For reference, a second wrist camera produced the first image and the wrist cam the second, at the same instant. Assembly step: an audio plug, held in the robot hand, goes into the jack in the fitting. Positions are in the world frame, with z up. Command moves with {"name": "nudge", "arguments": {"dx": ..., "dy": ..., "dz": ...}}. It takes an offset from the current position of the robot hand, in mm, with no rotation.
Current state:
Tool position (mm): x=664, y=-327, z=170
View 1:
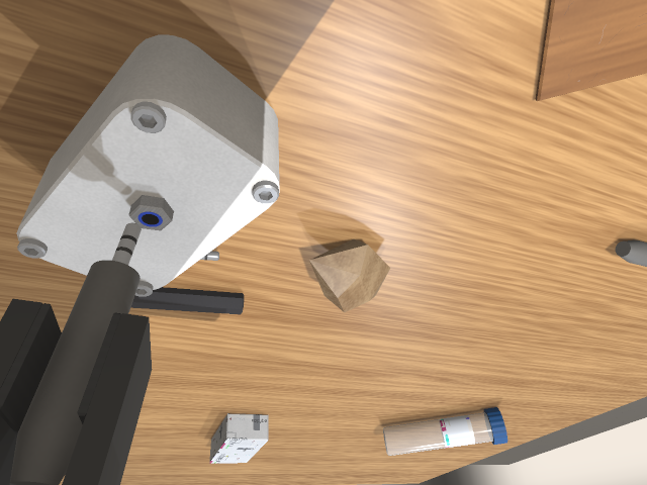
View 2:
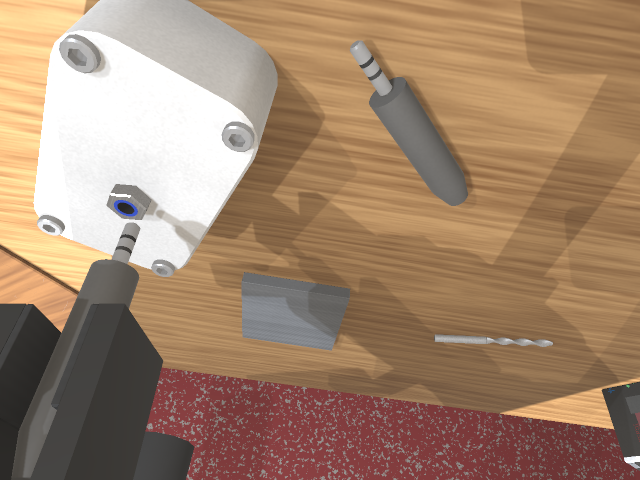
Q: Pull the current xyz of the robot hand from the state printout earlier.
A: x=664, y=-327, z=170
